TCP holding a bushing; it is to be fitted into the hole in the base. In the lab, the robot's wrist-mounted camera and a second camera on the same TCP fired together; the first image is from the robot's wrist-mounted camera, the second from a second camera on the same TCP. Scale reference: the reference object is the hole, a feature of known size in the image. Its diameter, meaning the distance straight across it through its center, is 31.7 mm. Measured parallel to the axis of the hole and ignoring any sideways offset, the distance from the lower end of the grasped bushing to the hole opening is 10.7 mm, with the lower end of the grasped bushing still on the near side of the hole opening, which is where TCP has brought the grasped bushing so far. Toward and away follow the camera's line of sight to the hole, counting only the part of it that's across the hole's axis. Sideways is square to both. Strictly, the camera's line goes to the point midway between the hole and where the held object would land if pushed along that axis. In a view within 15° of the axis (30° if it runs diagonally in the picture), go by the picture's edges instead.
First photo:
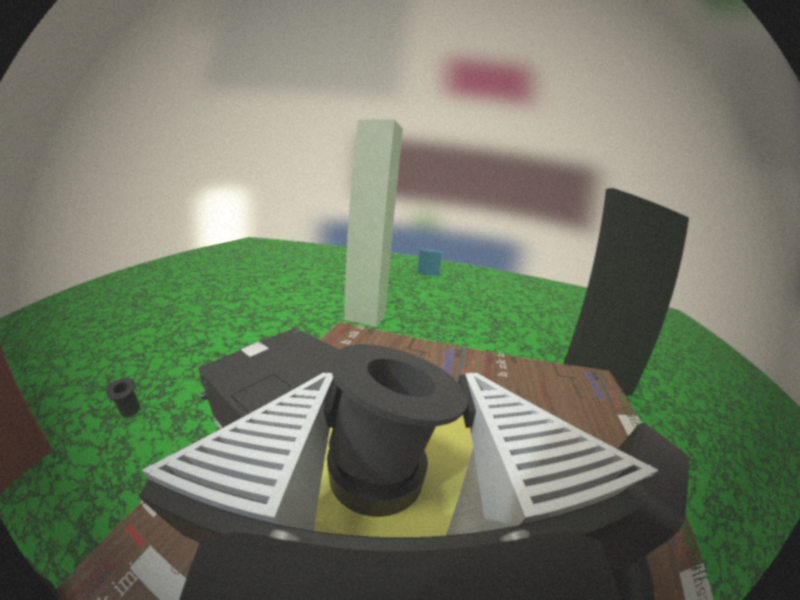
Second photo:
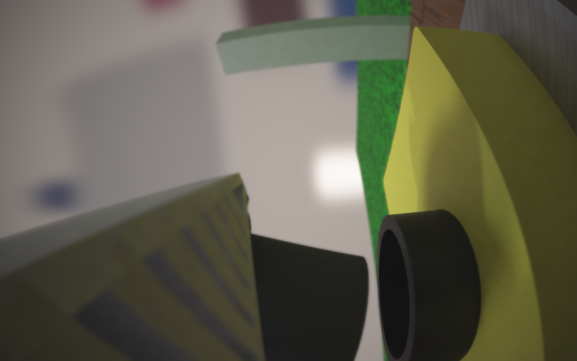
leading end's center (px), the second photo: (347, 320)
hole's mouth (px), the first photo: (377, 458)
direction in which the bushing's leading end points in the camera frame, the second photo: [0.97, 0.19, -0.11]
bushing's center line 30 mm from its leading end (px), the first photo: (400, 379)
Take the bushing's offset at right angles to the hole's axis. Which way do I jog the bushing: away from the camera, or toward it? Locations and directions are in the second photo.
away
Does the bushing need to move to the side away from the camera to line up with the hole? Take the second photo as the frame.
Yes
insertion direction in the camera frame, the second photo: [0.99, -0.07, -0.13]
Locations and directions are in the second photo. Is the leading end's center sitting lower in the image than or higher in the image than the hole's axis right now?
lower
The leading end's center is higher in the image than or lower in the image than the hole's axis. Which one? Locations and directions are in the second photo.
lower
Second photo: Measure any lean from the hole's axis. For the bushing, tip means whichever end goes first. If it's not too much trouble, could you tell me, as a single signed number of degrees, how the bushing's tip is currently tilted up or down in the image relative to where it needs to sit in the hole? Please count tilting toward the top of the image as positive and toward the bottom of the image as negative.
-13°
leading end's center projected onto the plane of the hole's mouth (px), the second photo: (393, 315)
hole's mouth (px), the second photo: (391, 294)
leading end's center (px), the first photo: (373, 450)
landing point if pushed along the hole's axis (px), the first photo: (372, 467)
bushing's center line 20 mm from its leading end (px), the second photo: (263, 303)
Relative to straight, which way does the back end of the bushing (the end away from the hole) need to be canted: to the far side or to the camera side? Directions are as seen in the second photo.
Far side
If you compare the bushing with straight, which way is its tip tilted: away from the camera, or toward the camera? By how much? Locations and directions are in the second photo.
Away from the camera, 8 degrees
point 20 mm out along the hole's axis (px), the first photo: (380, 423)
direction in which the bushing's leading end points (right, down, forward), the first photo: [-0.32, 0.93, 0.19]
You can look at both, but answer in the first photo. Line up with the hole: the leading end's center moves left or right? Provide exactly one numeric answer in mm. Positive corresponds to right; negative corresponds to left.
1.8
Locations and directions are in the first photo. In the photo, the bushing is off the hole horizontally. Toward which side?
The left side
